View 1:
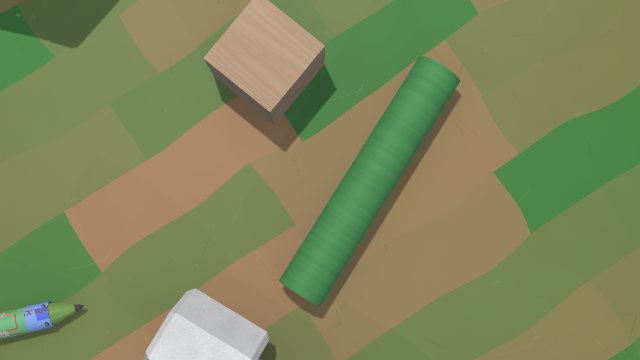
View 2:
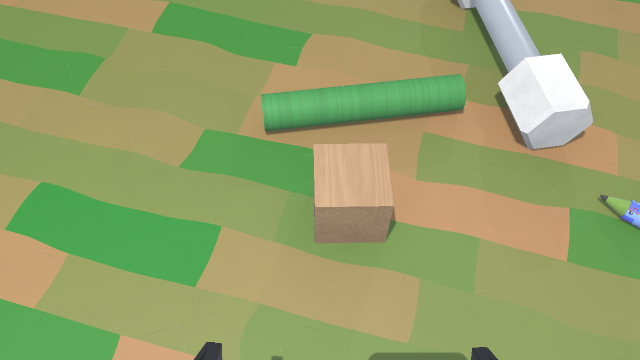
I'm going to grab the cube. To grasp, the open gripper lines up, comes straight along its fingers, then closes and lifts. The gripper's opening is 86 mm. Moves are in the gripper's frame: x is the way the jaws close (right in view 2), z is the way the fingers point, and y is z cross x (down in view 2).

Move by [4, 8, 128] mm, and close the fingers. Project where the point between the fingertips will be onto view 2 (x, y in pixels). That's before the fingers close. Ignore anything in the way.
[343, 238]

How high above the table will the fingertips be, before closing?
19 mm

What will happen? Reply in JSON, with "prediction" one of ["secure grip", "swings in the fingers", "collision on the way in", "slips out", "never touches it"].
{"prediction": "never touches it"}

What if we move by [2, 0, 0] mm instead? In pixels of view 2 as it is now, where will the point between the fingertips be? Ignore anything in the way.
[352, 359]

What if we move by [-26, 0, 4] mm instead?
[273, 351]

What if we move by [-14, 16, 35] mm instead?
[307, 341]

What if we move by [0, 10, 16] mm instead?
[343, 356]
